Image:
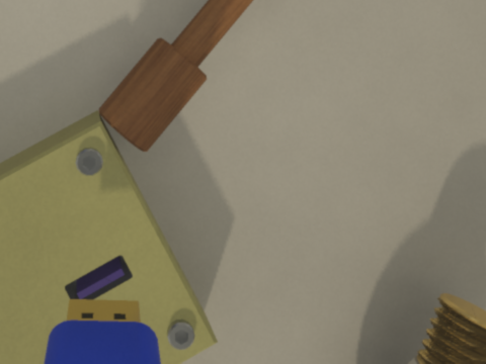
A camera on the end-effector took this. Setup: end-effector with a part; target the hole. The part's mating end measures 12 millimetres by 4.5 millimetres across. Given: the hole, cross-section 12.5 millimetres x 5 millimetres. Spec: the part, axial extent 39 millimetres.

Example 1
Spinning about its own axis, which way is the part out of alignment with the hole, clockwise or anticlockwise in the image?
It's out clockwise.
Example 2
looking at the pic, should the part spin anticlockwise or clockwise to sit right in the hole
anticlockwise
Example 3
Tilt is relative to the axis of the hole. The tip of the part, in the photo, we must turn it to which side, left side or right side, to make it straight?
left
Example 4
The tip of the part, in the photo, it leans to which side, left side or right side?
right
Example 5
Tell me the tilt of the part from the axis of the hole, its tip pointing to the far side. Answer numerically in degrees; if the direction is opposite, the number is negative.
-1
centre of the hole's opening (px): [98, 281]
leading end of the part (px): [103, 312]
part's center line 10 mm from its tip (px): [103, 344]
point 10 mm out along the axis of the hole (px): [101, 305]
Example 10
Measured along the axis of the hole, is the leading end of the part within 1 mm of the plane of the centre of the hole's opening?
no
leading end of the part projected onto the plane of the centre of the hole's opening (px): [99, 281]
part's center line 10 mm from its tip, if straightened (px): [107, 342]
